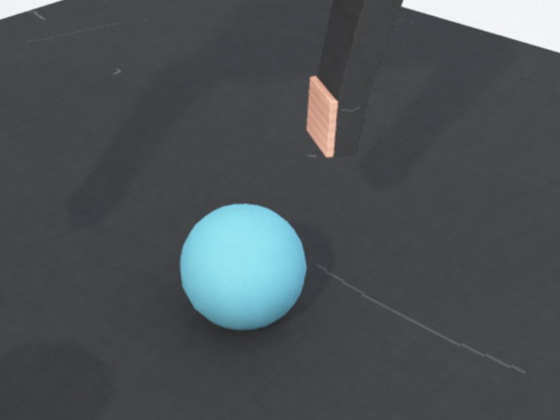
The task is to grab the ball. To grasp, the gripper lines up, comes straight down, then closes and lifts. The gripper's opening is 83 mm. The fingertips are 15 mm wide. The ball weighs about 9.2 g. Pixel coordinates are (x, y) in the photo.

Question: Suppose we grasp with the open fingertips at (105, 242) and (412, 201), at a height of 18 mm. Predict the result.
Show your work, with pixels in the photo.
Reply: Way in: clear.
The fingers overlap it by 11 mm from their tips.
They only catch its edge, so the first finger pushes it aside.
Answer: A finger catches its edge, and pushes it aside.
